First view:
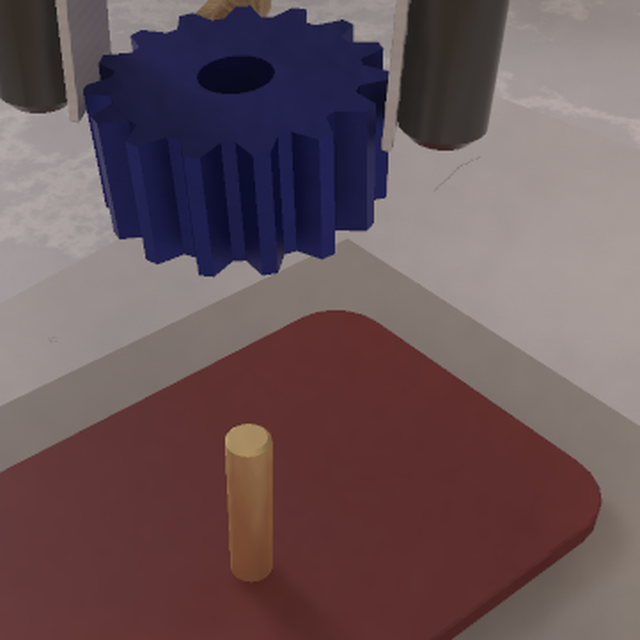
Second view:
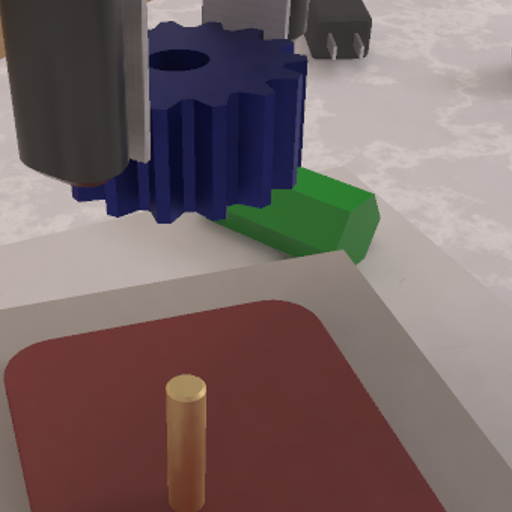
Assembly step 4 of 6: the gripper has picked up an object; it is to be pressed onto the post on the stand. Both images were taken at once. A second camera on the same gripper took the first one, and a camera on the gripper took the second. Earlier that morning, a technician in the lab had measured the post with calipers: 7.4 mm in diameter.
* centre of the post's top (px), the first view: [248, 437]
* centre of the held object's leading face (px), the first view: [245, 190]
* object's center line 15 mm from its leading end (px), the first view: [236, 80]
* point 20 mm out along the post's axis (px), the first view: [245, 337]
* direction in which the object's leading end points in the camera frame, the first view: [0.08, 0.69, 0.72]
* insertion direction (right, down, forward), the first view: [0.02, 0.72, 0.69]
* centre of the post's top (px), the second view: [186, 385]
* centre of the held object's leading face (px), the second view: [180, 166]
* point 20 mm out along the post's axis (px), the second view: [185, 297]
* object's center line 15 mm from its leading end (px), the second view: [177, 65]
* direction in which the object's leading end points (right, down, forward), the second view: [0.03, 0.79, 0.61]
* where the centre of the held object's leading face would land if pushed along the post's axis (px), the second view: [181, 386]
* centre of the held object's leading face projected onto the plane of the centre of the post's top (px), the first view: [251, 440]
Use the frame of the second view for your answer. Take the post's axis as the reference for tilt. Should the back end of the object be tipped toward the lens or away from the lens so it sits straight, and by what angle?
Toward the lens, 4°
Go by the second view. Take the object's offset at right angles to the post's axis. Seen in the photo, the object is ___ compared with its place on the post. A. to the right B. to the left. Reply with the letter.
B
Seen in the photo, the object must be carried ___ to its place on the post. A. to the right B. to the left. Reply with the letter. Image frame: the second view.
A
